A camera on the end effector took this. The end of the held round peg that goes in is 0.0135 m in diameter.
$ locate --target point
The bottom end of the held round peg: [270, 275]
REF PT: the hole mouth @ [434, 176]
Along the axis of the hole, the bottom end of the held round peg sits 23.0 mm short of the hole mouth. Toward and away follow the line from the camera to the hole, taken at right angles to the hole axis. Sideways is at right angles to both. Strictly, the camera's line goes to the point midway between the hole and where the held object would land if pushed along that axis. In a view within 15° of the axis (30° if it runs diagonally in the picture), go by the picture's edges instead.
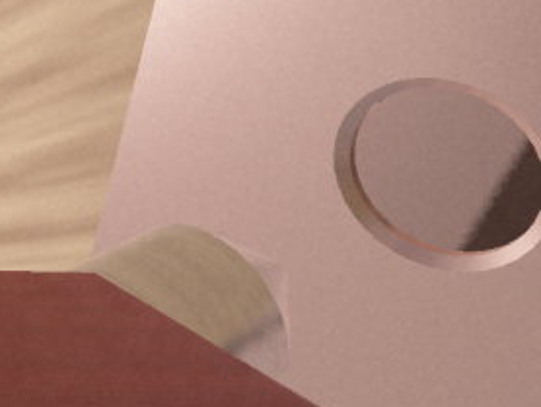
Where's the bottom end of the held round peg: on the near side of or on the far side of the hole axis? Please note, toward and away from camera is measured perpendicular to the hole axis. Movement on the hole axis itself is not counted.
Far side

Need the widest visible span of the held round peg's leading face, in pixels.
39 px

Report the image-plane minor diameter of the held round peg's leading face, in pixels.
28 px

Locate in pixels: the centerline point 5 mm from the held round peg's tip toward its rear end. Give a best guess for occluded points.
[227, 300]

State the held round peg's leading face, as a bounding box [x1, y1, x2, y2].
[254, 257, 287, 292]

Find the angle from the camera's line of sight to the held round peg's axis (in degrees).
42.7°

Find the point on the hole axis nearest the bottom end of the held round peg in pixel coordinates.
[287, 284]

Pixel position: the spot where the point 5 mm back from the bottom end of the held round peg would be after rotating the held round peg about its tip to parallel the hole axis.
[230, 303]

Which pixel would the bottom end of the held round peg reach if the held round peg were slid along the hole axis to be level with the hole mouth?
[417, 169]

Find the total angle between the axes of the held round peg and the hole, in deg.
3.1°
